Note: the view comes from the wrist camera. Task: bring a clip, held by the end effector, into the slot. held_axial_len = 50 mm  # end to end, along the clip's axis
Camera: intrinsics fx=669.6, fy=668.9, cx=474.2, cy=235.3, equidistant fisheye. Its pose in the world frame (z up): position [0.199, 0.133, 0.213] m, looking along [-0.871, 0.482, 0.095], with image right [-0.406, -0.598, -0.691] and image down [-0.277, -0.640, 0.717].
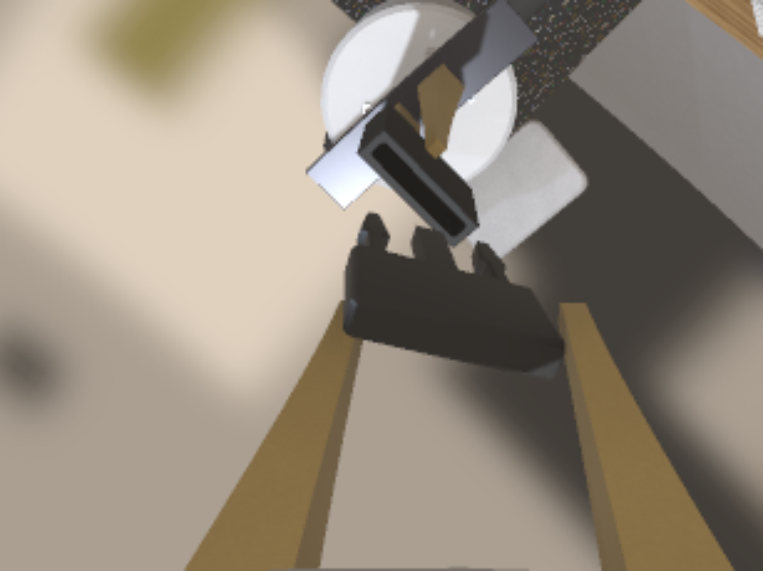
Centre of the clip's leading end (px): x=426, y=236
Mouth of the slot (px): x=419, y=191
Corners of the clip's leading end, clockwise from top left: x=367, y=211, x=489, y=244, x=483, y=261, x=362, y=229
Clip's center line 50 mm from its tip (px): x=459, y=341
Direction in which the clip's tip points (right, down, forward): [-0.17, -0.32, 0.93]
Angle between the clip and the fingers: 11°
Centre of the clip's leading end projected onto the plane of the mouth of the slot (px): x=425, y=190
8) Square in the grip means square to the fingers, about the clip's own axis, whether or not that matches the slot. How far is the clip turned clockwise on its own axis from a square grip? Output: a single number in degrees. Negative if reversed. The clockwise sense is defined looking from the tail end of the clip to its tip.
+18
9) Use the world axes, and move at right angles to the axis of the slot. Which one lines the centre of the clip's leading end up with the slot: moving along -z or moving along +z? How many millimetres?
+z, 1.1 mm
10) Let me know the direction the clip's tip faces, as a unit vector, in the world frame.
[-0.66, 0.75, -0.02]
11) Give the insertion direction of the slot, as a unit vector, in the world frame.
[-0.64, 0.75, -0.16]
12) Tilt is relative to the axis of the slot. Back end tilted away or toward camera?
toward
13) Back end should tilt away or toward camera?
away
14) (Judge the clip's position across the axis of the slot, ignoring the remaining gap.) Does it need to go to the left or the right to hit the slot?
left
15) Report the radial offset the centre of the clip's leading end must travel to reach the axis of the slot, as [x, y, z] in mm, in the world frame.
[0.7, 0.9, 1.1]
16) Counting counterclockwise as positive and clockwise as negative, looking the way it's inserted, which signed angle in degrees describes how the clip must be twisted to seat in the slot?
-30°
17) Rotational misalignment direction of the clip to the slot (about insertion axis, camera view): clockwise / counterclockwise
counterclockwise
